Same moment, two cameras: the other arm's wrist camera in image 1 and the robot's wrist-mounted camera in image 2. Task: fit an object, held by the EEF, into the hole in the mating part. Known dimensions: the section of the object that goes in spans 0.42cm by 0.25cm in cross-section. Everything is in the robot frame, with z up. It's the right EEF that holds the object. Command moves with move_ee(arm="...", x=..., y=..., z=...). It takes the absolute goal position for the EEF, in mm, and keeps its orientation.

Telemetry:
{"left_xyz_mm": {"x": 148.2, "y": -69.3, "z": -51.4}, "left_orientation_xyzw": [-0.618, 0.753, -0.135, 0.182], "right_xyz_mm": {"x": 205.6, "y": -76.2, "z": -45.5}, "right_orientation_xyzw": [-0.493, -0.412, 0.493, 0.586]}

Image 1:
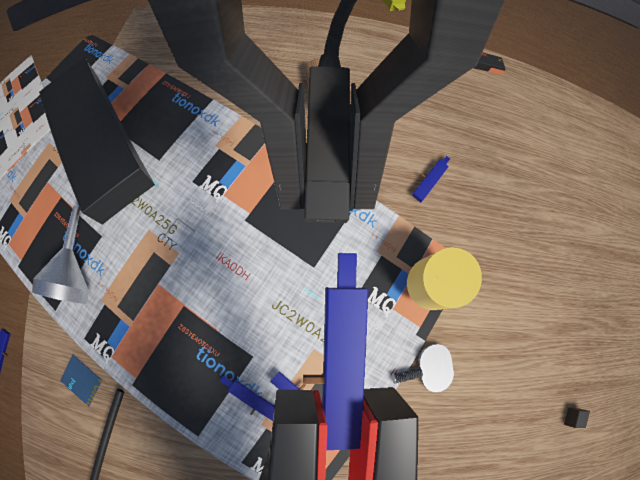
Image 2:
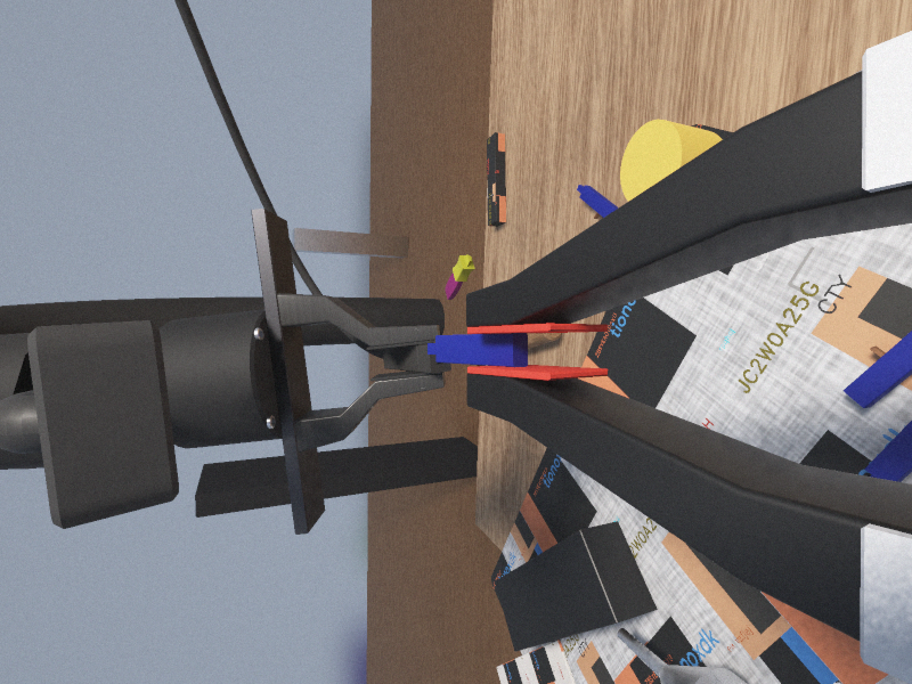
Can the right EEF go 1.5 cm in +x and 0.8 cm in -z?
move_ee(arm="right", x=220.6, y=-76.2, z=-53.5)
